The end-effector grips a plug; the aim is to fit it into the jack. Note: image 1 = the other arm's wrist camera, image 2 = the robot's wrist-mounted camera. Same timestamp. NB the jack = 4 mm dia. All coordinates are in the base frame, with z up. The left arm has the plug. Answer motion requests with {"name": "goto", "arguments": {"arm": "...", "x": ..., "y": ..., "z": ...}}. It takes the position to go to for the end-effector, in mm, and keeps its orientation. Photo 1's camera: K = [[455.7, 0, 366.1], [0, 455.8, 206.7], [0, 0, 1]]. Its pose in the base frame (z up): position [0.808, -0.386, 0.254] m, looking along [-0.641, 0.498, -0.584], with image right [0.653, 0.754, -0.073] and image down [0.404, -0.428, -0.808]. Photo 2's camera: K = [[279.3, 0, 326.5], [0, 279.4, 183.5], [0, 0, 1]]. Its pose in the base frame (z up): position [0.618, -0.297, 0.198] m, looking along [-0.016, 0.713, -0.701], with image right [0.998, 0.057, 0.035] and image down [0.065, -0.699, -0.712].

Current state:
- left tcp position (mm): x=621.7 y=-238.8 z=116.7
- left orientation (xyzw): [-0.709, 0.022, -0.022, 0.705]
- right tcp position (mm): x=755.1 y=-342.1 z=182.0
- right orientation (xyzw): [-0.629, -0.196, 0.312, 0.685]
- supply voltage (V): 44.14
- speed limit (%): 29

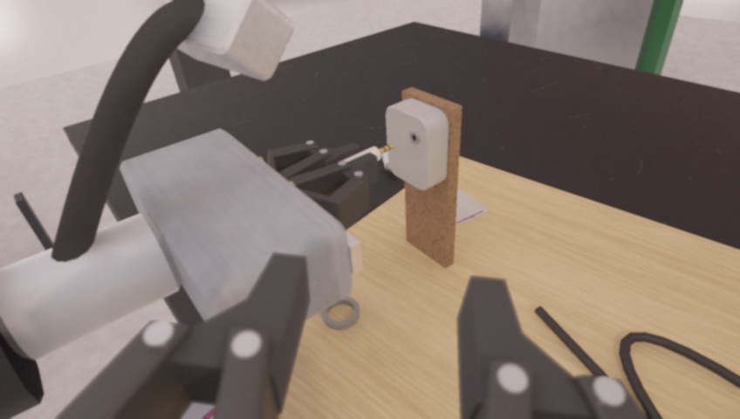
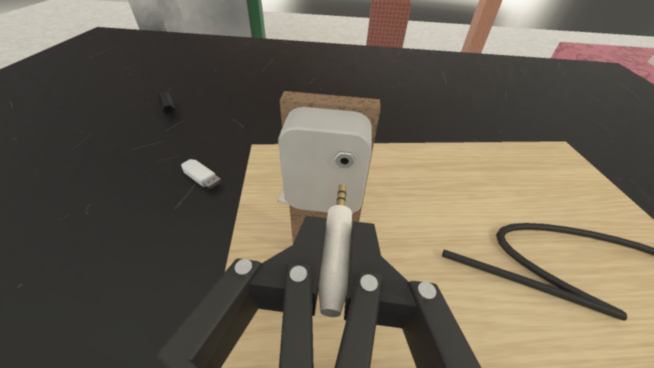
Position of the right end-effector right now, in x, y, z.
x=755.1 y=-342.1 z=182.0
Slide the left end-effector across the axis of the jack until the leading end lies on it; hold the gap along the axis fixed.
{"name": "goto", "arguments": {"arm": "left", "x": 621.4, "y": -238.8, "z": 115.4}}
